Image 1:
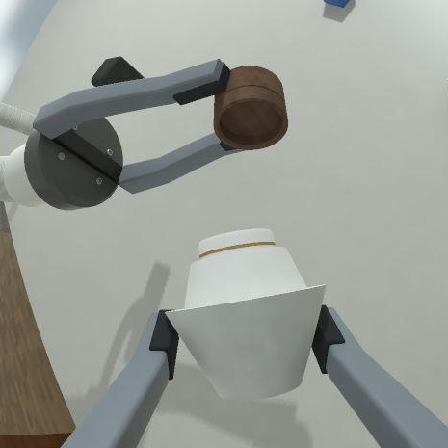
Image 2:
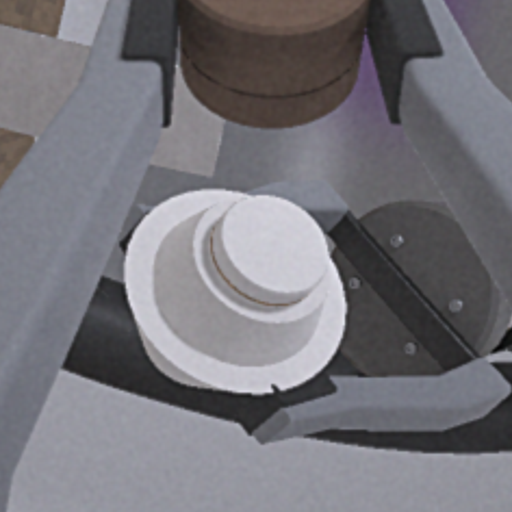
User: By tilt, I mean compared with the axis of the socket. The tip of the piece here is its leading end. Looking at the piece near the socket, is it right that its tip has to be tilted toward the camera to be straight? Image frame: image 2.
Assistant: Yes
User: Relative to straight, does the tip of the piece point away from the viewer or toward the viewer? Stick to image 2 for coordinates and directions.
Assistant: away
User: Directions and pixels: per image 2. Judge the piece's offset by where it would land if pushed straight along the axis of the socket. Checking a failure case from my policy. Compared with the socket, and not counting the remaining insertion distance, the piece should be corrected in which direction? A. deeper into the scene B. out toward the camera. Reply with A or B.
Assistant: A
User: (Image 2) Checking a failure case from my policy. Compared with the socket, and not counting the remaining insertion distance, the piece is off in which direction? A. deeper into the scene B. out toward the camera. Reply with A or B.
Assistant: B
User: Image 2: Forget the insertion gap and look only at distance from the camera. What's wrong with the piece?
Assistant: Too close to the camera.
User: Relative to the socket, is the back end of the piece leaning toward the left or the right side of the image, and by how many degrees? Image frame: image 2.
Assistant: Toward the left side, 21 degrees
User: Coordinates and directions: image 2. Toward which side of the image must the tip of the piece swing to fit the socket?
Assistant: Left
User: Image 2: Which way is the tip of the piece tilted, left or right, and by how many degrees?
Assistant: Right, 21 degrees
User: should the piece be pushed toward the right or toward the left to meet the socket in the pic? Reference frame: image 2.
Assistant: toward the left
